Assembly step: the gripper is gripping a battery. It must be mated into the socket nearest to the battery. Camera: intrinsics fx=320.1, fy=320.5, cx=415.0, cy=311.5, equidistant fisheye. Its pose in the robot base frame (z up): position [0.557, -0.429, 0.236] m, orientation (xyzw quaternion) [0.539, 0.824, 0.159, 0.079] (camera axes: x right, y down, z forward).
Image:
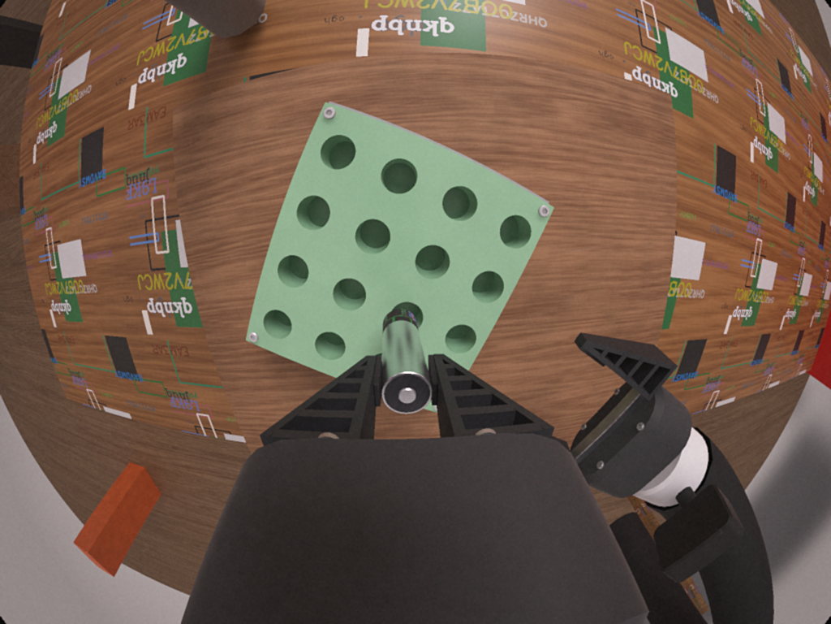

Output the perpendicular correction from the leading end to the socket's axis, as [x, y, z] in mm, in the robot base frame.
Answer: [1.9, 5.3, 0.0]
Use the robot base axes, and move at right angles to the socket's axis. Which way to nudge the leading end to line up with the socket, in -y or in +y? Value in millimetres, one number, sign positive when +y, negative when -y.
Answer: +5.3
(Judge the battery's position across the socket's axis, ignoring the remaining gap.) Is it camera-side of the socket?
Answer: Yes.
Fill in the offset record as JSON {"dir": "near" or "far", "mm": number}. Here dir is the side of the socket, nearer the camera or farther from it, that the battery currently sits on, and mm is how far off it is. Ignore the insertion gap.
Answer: {"dir": "near", "mm": 3.9}
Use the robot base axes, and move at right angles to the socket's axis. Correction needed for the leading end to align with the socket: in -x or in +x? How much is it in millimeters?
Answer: +x, 1.9 mm
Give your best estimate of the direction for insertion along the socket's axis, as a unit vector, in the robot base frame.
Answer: [0.00, 0.00, -1.00]
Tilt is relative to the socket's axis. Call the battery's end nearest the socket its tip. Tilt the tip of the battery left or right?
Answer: Right
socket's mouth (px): (406, 317)
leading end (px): (399, 324)
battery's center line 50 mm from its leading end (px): (404, 372)
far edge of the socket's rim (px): (406, 332)
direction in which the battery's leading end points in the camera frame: [-0.08, -0.35, 0.93]
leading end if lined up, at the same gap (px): (407, 331)
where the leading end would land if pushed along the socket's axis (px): (399, 311)
